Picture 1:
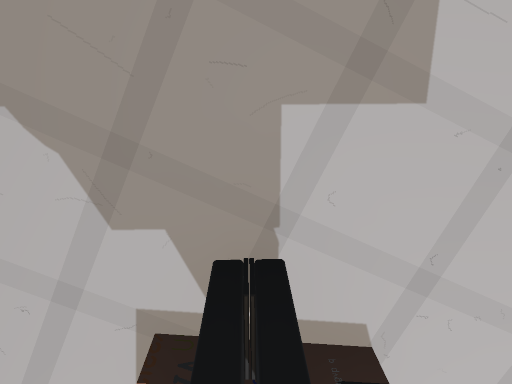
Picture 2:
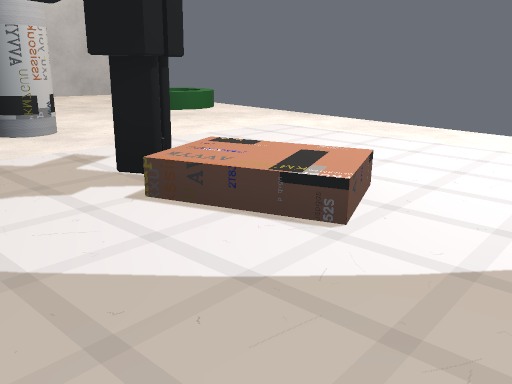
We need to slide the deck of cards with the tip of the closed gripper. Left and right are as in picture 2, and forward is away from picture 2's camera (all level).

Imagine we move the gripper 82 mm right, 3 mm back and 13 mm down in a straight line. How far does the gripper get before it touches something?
About 7 mm
